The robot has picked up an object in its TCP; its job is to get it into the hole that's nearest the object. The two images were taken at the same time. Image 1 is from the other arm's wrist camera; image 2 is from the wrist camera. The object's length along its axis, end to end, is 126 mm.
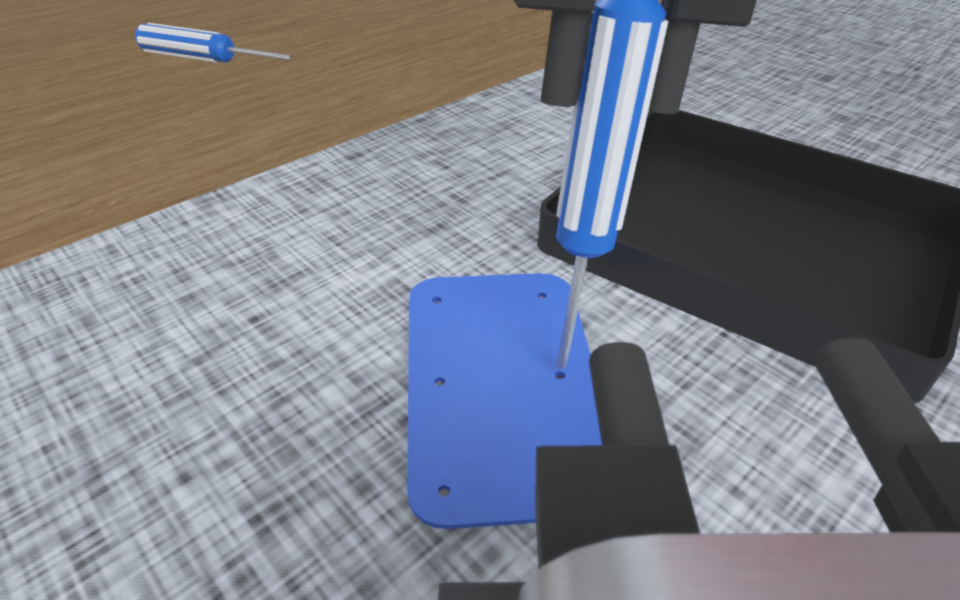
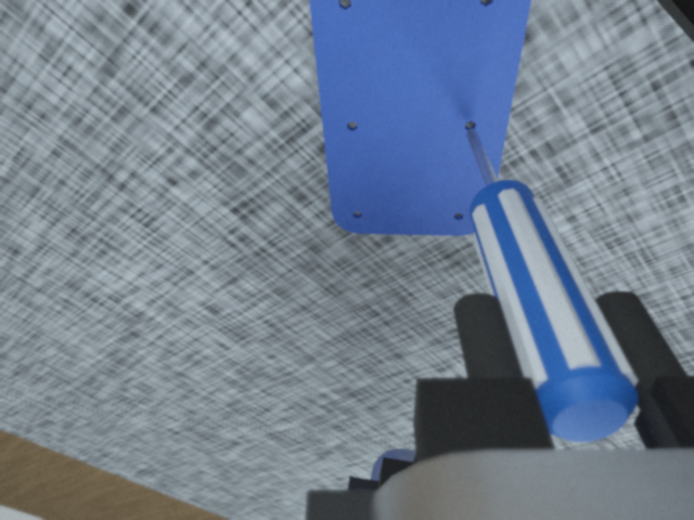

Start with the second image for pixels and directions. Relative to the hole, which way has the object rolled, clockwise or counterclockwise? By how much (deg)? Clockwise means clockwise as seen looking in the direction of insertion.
Can't tell exactly from this view: probably between 5 degrees clockwise and 23 degrees counterclockwise. I'd look again from closer, or from another side.
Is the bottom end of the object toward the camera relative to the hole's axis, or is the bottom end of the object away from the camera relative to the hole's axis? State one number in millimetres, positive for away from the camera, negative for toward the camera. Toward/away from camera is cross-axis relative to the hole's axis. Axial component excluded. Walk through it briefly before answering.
The second image: leading end at (471, 132), hole at (470, 126)
The first image: leading end at (561, 366), hole at (560, 375)
Let g be the gap along the axis, d the offset away from the second image's camera, and s the offset to the right in the second image
s ≈ 0.0 mm
In the second image it looks 2.4 mm out along the axis: 0.54 g + 0.84 d = 2.4
In the first image it looks 3.3 mm out along the axis: 0.68 g - 0.65 d + 0.35 s = 3.3
Solving: g = 4.7 mm, d = -0.2 mm
Final answer: -0.2
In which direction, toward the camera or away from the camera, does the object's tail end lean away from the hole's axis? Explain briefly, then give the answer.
If it were straight, the object would be seen about 33° from end-on
It's seen about 27° from end-on
Its tail end leans 33 - 27 = 6° toward the camera, so its leading end points away from the camera
Final answer: Toward
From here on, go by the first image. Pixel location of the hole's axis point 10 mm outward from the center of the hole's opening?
(562, 356)
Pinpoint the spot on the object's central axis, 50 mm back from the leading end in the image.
(583, 247)
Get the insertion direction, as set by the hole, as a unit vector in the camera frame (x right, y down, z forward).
[-0.02, 0.75, 0.66]
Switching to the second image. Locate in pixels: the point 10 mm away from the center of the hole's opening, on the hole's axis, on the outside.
(472, 141)
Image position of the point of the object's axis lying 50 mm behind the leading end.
(500, 203)
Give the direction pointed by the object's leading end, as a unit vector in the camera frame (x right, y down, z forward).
[0.02, -0.62, 0.79]
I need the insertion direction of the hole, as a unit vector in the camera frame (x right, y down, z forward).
[0.09, -0.72, 0.68]
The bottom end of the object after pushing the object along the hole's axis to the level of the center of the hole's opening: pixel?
(470, 125)
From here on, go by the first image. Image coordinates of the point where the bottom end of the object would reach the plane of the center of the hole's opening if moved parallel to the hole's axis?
(559, 374)
